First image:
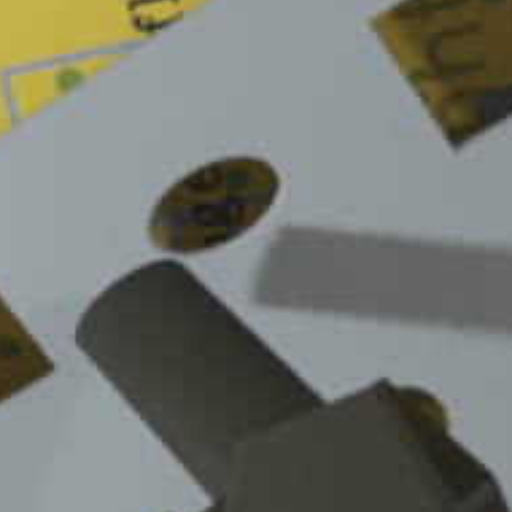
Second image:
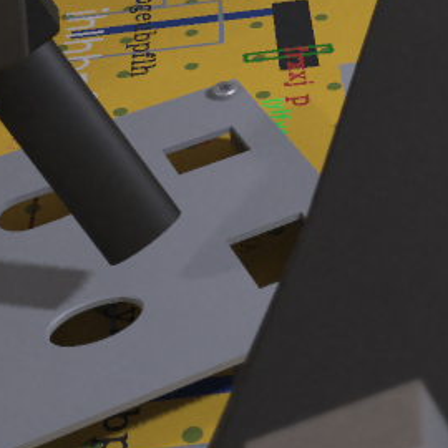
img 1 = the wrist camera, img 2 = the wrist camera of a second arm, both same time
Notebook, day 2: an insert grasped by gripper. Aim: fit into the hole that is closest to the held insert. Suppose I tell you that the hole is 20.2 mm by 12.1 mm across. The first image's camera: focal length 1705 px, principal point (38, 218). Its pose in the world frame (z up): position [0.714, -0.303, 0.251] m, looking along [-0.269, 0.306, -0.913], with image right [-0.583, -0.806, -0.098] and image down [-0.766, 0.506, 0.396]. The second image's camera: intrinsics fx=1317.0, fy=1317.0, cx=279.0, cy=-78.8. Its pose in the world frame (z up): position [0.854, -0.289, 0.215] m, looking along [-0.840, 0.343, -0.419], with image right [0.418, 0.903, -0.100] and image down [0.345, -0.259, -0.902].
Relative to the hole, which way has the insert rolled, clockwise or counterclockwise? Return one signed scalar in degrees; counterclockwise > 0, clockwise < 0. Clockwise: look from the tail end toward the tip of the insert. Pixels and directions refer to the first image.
-8

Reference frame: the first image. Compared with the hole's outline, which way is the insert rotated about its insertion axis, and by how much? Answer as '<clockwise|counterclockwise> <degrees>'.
clockwise 8

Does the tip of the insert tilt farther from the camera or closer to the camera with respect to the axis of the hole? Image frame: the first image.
Closer

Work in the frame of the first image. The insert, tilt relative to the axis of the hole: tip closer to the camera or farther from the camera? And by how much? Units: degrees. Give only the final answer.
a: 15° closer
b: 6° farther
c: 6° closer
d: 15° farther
c

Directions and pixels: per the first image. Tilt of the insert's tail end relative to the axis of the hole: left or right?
Right

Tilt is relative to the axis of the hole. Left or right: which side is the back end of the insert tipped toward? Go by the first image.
Right

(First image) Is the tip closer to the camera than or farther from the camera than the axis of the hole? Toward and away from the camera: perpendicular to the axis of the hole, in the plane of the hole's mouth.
Farther

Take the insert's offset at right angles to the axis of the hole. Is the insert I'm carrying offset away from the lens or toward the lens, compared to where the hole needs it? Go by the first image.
It's offset away from the lens.
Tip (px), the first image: (130, 304)
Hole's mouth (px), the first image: (214, 208)
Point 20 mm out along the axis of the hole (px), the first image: (214, 268)
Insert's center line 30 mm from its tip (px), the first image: (245, 426)
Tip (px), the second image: (145, 238)
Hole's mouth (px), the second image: (95, 319)
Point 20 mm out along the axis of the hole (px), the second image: (79, 242)
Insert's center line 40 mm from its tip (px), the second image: (30, 85)
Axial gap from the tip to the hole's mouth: 15.3 mm
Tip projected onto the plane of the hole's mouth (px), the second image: (155, 296)
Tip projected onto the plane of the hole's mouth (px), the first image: (135, 257)

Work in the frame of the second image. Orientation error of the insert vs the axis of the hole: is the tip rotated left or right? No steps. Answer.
Right

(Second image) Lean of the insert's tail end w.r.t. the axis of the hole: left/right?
Left
